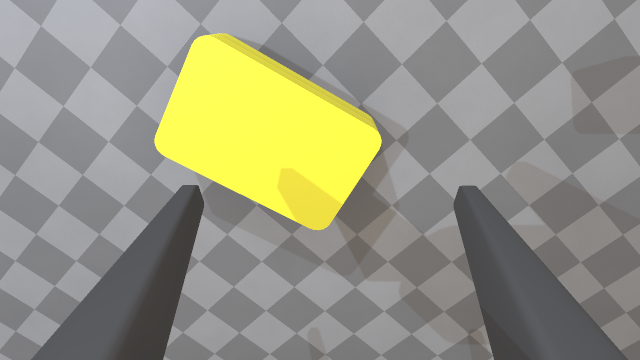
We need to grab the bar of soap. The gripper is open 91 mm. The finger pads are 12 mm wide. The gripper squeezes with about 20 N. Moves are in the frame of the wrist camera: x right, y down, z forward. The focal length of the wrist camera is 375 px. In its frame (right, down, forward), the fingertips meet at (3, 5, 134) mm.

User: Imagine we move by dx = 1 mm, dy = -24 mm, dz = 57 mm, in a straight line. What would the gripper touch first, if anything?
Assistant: The bar of soap

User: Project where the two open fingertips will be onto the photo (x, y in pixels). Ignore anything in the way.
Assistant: (239, 142) and (417, 142)

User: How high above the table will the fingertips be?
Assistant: 10 mm
